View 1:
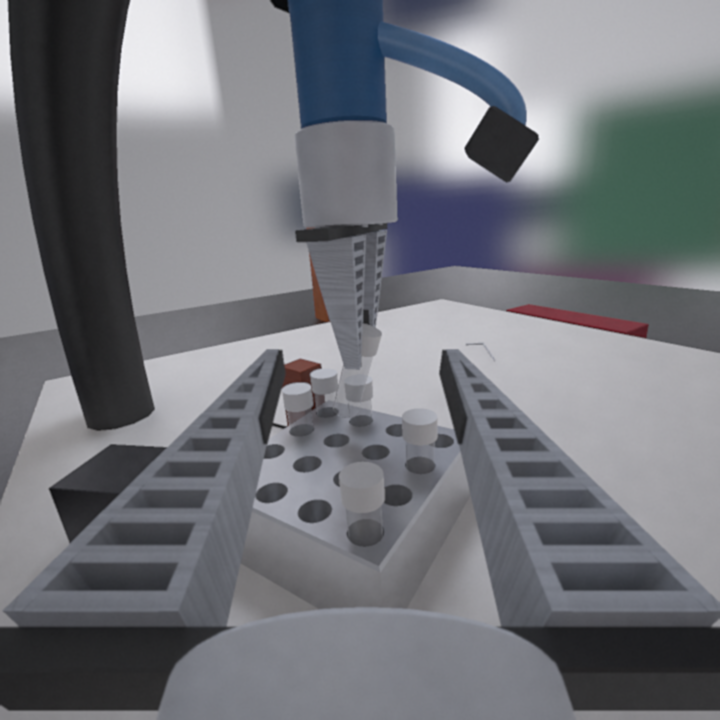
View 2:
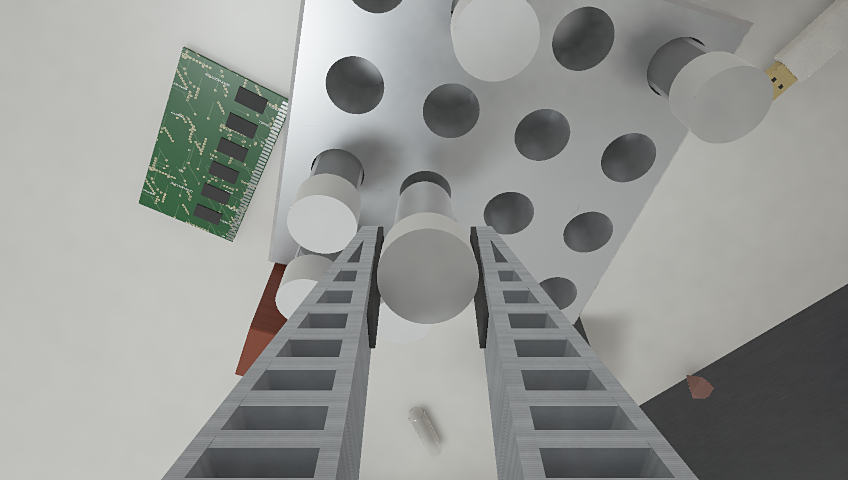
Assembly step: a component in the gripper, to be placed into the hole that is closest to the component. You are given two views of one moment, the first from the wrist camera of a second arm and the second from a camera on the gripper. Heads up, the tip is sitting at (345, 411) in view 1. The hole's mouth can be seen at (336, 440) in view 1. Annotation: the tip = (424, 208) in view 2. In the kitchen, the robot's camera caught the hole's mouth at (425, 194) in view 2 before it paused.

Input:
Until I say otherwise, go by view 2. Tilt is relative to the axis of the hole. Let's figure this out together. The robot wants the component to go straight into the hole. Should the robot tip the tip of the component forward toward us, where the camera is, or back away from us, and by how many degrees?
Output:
Forward toward us, 18 degrees.

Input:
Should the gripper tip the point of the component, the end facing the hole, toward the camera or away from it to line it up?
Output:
Toward the camera

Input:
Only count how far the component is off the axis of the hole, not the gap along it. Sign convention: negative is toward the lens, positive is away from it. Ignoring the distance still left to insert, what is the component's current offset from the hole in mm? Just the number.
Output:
-8.9

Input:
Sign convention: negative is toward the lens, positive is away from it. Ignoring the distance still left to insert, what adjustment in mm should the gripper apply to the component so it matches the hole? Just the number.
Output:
8.9
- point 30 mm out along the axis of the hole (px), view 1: (333, 405)
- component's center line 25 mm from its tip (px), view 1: (352, 382)
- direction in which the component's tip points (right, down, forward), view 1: [-0.23, 0.88, 0.42]
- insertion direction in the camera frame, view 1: [0.06, 0.94, 0.34]
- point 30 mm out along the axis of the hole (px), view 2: (425, 236)
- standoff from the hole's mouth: 25.6 mm
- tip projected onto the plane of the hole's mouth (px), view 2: (424, 173)
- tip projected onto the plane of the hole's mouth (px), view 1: (347, 441)
